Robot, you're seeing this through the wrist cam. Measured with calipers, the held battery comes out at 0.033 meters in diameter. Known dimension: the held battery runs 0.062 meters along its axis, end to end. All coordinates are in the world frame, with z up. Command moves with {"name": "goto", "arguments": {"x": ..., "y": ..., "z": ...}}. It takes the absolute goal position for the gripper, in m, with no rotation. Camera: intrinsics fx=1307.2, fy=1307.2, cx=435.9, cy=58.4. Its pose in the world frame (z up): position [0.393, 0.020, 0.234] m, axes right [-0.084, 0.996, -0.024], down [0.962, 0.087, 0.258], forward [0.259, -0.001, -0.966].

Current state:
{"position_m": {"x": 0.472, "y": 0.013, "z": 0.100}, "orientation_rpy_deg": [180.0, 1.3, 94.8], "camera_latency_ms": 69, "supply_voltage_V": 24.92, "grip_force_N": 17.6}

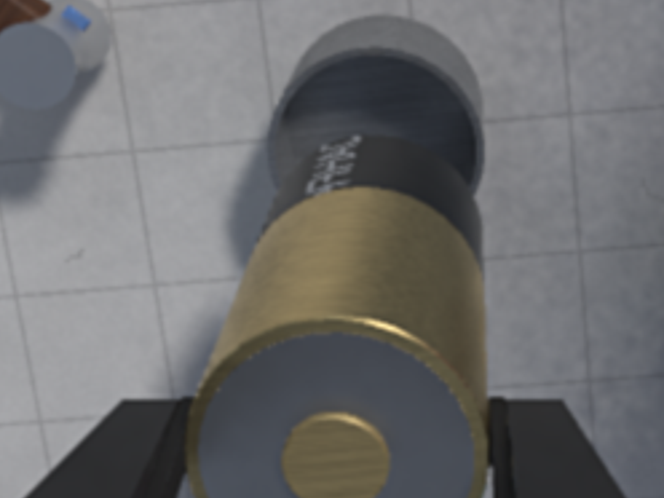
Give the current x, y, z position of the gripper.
{"x": 0.472, "y": 0.013, "z": 0.100}
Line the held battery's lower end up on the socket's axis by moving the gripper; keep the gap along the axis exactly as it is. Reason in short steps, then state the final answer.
Now at {"x": 0.472, "y": 0.013, "z": 0.100}
Move by {"x": -0.005, "y": -0.002, "z": 0.000}
x: 0.472 - 0.005 = 0.467
y: 0.013 - 0.002 = 0.011
z: 0.100 + 0.000 = 0.100
Answer: {"name": "goto", "arguments": {"x": 0.467, "y": 0.011, "z": 0.100}}
